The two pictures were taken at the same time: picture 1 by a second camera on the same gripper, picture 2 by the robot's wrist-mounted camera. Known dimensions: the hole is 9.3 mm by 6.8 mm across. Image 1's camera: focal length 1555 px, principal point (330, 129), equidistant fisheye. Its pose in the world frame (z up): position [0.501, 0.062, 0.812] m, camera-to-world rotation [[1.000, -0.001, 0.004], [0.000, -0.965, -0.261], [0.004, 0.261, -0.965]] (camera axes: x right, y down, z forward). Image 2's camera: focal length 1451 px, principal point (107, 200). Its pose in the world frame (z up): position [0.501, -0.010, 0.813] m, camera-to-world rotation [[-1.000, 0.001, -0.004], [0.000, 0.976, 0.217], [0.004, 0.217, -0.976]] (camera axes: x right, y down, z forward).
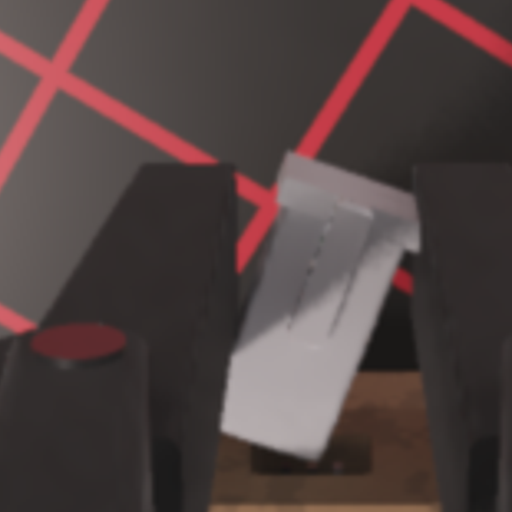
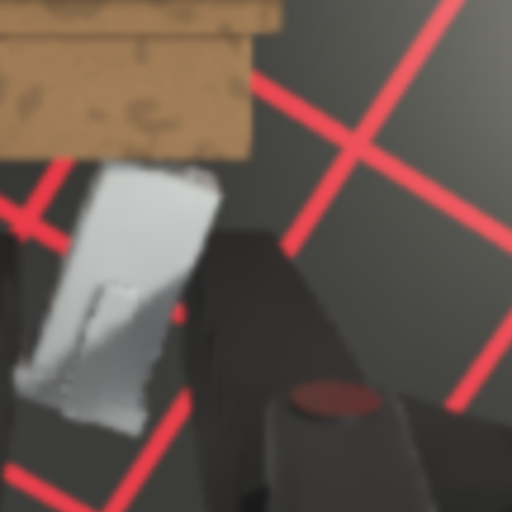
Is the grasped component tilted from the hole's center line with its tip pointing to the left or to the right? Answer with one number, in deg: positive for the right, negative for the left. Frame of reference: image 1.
-20
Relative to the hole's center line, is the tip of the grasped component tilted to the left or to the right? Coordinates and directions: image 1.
Left
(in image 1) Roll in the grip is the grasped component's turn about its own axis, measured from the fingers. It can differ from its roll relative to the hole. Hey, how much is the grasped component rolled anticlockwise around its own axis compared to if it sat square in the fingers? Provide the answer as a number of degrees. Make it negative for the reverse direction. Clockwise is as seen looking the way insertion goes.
0
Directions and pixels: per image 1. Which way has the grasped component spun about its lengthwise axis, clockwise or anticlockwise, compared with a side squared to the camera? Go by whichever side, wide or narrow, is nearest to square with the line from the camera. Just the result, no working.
Anticlockwise
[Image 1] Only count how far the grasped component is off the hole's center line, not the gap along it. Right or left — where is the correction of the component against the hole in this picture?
Right
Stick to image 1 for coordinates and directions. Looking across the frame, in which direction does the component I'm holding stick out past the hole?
To the left.
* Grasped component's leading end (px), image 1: (263, 427)
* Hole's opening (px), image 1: (311, 454)
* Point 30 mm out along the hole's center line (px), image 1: (309, 63)
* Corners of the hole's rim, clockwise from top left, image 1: (252, 434), (371, 434), (374, 474), (248, 474)
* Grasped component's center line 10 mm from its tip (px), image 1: (308, 310)
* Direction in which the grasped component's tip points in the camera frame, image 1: [-0.35, 0.91, 0.22]
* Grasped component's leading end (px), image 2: (164, 164)
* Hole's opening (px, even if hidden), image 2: (115, 139)
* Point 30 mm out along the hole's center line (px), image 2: (115, 511)
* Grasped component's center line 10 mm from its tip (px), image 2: (118, 283)
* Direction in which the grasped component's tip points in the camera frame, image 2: [0.35, -0.91, -0.22]
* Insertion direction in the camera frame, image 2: [0.00, -0.98, -0.22]
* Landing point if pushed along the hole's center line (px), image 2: (164, 138)
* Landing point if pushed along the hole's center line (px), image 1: (263, 451)
